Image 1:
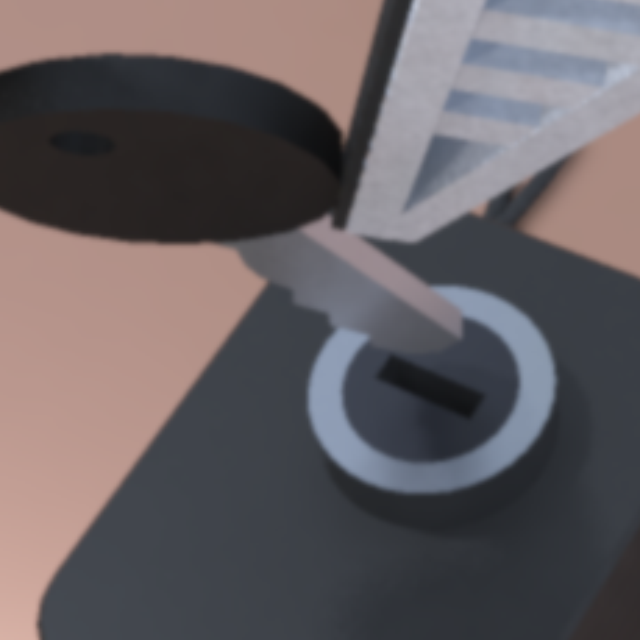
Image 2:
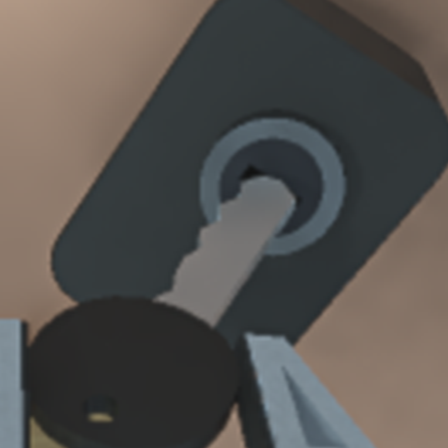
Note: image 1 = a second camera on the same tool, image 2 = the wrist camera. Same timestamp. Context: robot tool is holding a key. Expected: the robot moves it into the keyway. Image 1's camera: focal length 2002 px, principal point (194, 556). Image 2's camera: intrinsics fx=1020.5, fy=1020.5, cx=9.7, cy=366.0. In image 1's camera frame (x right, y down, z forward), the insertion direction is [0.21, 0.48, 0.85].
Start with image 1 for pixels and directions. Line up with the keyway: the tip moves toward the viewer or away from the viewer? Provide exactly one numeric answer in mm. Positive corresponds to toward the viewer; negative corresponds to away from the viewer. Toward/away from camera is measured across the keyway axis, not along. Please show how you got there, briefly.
Image 1: tip at (425, 339), keyway at (430, 386)
Image 2: tip at (271, 185), keyway at (270, 188)
Let g be the gap along the axis, d the offset away from image 1's camera, and s the offset to the right in image 1
s ≈ 0.4 mm
In image 1 it looks 3.9 mm out along the axis: 0.56 g + 0.83 d = 3.9
In image 2 it looks -0.5 mm out along the axis: 0.27 g - 0.94 d - 0.19 s = -0.5
Solving: g = 4.4 mm, d = 1.7 mm
=> 1.7

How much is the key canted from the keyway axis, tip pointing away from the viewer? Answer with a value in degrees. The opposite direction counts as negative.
14

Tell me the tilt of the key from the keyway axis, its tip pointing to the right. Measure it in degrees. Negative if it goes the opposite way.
20

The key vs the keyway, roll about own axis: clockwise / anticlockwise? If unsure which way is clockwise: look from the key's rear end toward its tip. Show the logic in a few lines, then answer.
Across its tip, its midline runs from (424, 352) to (426, 325)
Matched to the keyway, that would run from (419, 352) to (431, 325)
So it's rolled about 23° anticlockwise
=> anticlockwise
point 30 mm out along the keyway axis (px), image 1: (383, 153)
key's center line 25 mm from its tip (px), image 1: (284, 247)
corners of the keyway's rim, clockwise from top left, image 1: (391, 354), (486, 395), (470, 420), (374, 378)
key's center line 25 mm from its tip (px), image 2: (197, 285)
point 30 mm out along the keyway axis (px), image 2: (260, 257)
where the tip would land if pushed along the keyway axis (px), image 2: (272, 177)
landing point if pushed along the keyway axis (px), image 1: (431, 369)
